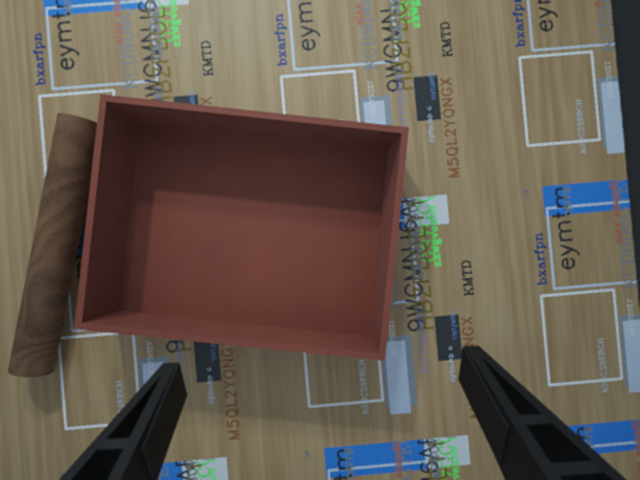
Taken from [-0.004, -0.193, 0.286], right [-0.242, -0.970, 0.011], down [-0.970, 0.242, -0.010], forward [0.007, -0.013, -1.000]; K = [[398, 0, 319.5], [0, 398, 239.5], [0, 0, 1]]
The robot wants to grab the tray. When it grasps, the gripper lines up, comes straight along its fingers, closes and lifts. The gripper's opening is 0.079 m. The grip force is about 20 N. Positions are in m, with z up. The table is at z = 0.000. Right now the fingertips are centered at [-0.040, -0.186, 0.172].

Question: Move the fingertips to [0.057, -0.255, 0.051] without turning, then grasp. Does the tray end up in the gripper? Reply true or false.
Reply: false

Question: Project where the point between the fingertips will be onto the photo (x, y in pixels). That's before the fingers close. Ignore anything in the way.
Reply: [391, 118]

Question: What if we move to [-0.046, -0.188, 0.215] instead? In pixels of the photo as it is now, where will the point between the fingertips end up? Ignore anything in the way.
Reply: [343, 477]

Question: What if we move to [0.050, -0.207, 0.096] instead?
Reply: [317, 127]

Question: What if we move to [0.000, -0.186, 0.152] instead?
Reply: [292, 237]

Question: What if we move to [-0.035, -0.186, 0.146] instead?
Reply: [317, 332]

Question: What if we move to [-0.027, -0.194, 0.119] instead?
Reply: [331, 294]

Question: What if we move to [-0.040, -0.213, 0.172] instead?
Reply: [413, 349]

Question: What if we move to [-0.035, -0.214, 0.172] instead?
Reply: [411, 330]
